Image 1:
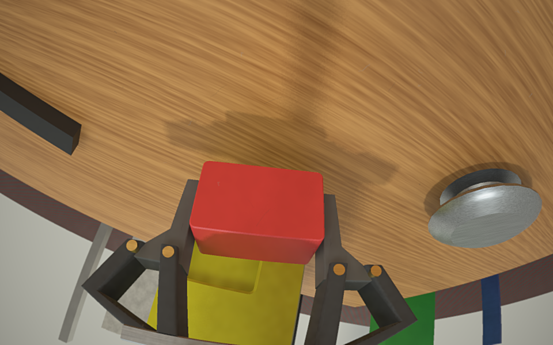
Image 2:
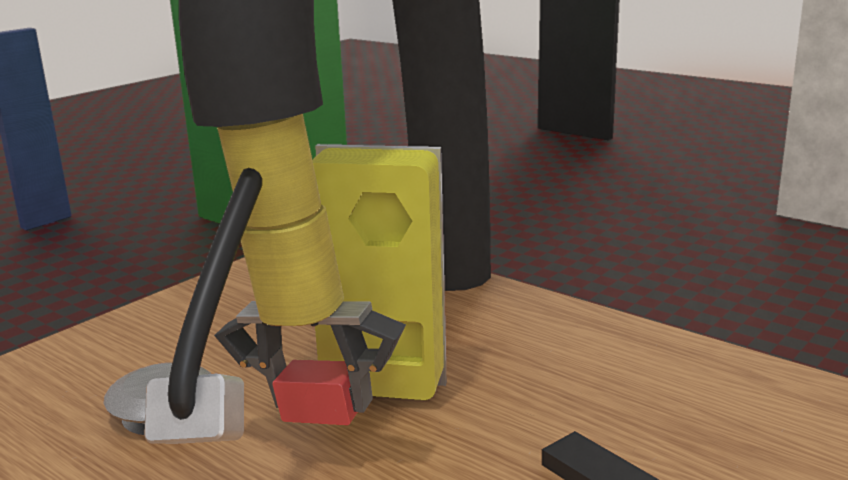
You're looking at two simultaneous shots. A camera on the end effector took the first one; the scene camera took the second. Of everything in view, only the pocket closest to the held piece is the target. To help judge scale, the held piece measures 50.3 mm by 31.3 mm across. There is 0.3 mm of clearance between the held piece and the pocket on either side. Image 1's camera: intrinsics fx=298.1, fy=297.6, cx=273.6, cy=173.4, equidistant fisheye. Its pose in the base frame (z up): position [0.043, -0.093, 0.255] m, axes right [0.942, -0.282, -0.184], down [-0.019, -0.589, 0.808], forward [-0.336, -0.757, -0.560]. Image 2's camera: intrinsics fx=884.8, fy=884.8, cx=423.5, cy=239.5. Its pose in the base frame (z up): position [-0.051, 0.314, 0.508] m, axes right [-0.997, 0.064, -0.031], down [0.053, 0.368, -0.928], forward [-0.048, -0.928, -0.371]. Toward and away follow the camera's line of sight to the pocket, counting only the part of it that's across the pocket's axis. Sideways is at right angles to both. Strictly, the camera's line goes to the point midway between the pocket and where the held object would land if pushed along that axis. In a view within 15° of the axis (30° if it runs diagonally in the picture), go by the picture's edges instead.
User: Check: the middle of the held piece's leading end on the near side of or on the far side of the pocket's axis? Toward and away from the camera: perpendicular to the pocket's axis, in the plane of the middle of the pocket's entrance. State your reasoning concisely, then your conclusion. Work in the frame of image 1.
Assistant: Image 1: leading end at (256, 229), pocket at (218, 260)
Image 2: leading end at (328, 380), pocket at (386, 342)
Let g be the gap along the axis, d the offset away from image 1's camera, and s the offset to the right in image 1
s ≈ 25.5 mm
In image 1 it looks 3.0 mm out along the axis: 0.38 g + 0.91 d - 0.16 s = 3.0
In image 2 it looks -24.1 mm across the axis (right is positive): 0.87 d - 0.49 s = -24.1
Solving: g = 50.6 mm, d = -13.3 mm
Final answer: Near side
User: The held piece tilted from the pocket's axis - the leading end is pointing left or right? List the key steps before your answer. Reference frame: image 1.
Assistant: Leading end at (256, 229)
20 mm back along its center line: (259, 208)
If it were straight, that would be at (252, 208)
The difference has a component of 5.8 px right
At about 2.43 px/mm, that's 5.8 / 2.43 = 2.4 mm
Its tail end leans asin(2.4 / 20) = 7° that way, so its leading end points left
Final answer: Left
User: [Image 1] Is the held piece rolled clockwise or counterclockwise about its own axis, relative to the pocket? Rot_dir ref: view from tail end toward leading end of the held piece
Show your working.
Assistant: Across its leading end, its midline runs from (204, 223) to (309, 234)
Matched to the pocket, that would run from (206, 217) to (308, 239)
So it's rolled about 7° counterclockwise
Final answer: Counterclockwise
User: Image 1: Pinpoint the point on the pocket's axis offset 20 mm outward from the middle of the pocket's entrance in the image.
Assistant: (211, 248)
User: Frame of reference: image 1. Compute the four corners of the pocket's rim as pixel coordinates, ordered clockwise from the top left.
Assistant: (189, 230), (263, 244), (252, 291), (175, 274)
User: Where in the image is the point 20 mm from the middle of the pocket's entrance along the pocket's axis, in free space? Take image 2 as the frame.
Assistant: (379, 355)
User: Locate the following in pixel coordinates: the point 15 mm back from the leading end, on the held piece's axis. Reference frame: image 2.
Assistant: (319, 392)
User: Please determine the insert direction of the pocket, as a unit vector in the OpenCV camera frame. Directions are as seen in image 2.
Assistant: [0.19, -0.37, 0.91]
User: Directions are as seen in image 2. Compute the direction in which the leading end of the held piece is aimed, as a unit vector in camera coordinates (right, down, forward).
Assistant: [0.31, -0.39, 0.87]
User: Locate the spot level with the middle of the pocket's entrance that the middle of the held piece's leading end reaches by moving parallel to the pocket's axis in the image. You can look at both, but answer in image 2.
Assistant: (348, 344)
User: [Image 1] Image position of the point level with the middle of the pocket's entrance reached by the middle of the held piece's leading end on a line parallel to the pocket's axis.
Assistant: (264, 262)
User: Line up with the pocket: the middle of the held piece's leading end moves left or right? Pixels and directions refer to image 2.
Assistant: Right
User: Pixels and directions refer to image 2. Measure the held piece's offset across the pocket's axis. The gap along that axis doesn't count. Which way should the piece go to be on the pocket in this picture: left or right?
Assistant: right
